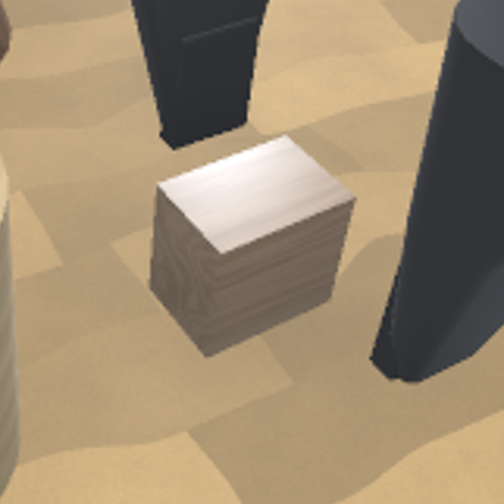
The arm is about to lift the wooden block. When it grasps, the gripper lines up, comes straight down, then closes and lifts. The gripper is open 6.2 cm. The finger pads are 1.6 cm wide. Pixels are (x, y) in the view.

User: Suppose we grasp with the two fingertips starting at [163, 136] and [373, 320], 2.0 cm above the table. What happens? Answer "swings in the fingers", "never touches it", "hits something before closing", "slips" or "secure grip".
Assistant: secure grip
